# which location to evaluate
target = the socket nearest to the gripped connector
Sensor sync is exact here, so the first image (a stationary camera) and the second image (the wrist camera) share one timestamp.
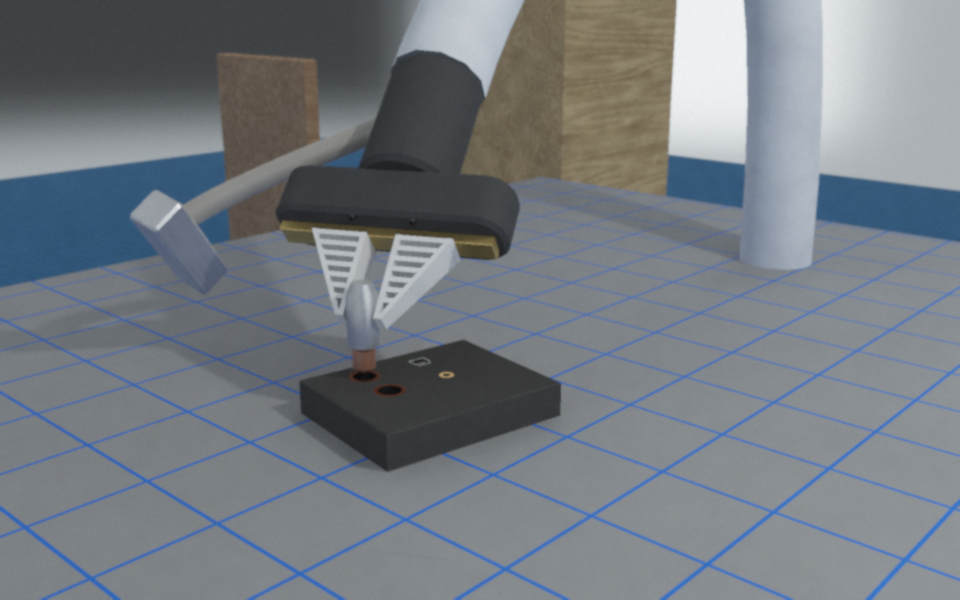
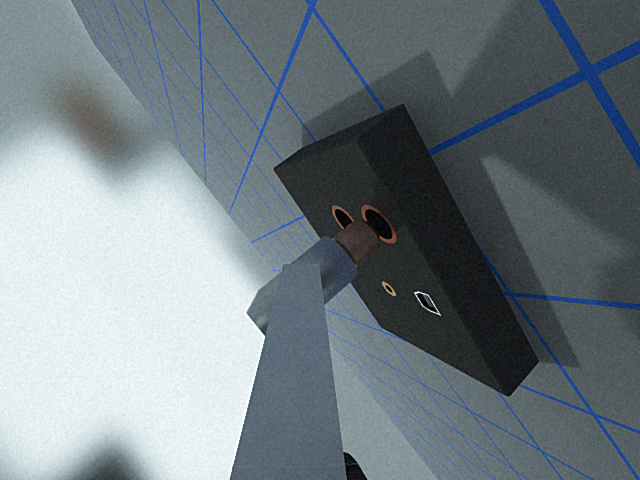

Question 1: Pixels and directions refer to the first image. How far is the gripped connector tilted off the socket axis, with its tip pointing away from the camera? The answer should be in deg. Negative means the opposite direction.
0
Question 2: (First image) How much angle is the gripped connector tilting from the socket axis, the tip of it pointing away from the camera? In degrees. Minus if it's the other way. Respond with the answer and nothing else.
0
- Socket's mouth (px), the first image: (364, 376)
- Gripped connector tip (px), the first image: (364, 369)
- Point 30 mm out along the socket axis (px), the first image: (362, 321)
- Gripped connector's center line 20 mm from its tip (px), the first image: (363, 333)
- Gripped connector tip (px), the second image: (370, 230)
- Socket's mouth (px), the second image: (378, 224)
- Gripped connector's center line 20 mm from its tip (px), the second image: (325, 268)
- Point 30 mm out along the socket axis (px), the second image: (310, 281)
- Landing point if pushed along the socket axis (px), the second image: (378, 224)
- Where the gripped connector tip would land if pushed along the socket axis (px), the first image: (364, 376)
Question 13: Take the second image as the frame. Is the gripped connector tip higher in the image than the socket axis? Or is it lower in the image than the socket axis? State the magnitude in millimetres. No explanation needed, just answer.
0.1 mm higher
